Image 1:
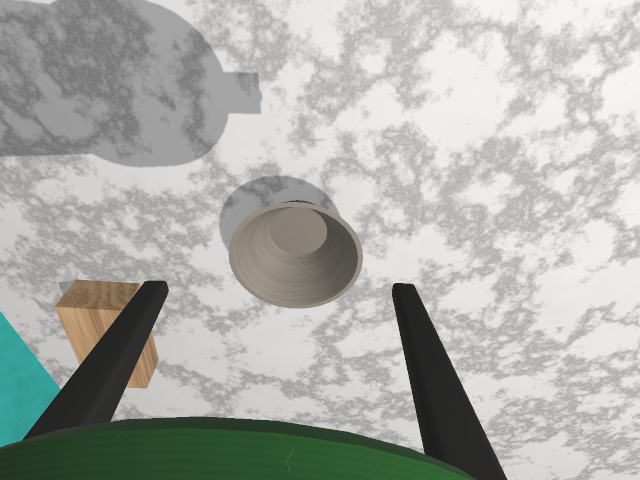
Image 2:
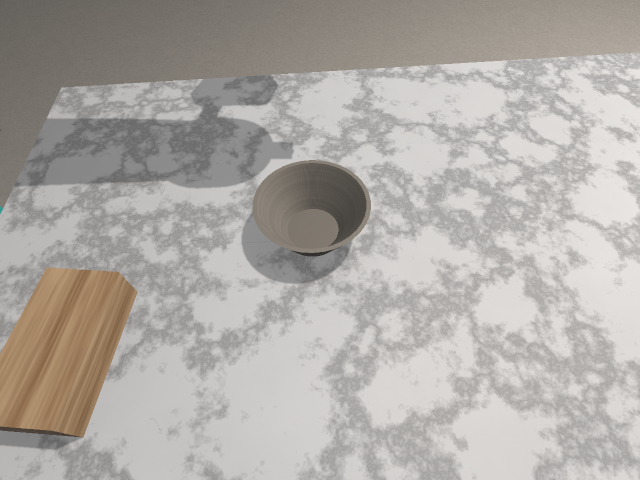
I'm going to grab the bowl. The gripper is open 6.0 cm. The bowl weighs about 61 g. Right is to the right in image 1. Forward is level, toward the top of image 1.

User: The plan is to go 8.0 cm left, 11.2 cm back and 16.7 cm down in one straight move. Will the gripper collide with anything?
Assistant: Yes.
